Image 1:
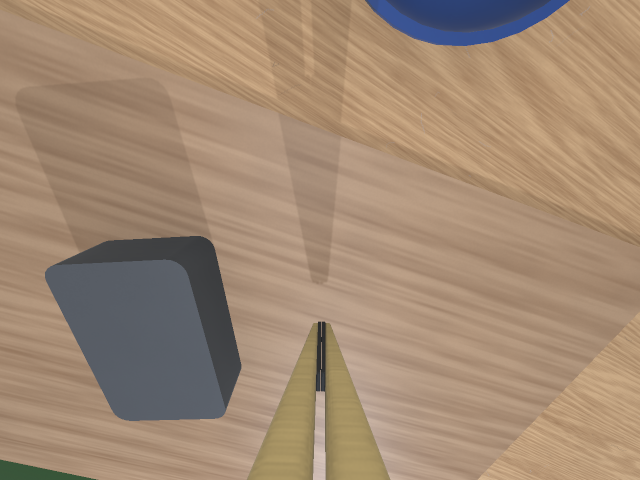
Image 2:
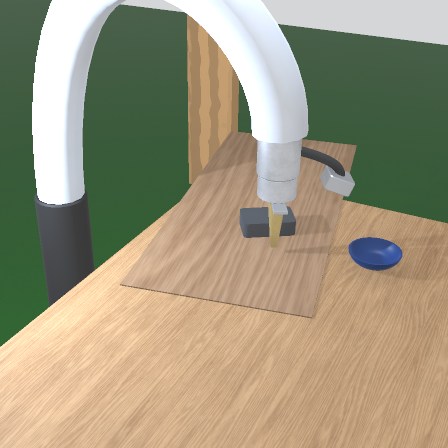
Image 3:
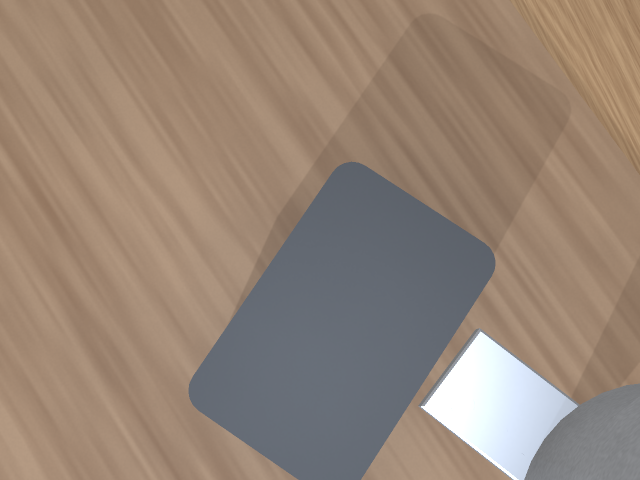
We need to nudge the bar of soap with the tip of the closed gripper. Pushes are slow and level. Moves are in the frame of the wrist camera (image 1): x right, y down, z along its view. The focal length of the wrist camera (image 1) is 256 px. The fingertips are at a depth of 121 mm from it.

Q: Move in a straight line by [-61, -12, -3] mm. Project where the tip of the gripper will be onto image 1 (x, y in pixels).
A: [190, 307]

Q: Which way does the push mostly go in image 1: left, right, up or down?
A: left

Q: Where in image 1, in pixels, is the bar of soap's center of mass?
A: [162, 331]

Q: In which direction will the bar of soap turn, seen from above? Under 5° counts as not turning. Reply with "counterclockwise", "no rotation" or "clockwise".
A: counterclockwise
